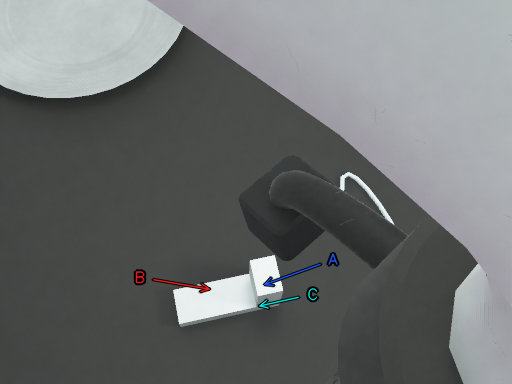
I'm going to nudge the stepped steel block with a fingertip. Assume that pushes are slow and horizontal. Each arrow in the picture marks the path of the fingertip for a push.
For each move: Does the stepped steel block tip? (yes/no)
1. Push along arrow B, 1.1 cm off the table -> no
